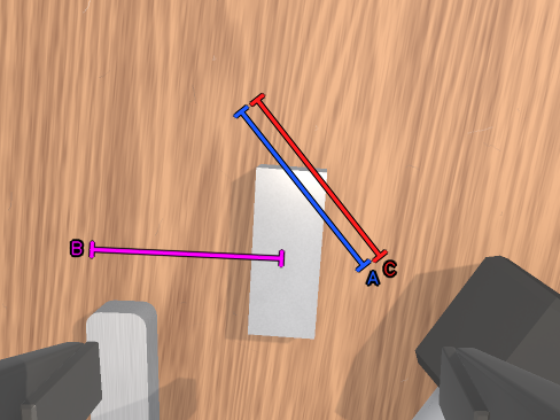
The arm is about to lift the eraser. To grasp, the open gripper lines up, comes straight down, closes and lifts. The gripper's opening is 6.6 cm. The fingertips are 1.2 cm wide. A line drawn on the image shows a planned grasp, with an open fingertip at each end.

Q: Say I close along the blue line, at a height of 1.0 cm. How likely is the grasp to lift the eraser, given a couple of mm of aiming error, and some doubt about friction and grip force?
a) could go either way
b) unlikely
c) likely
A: b
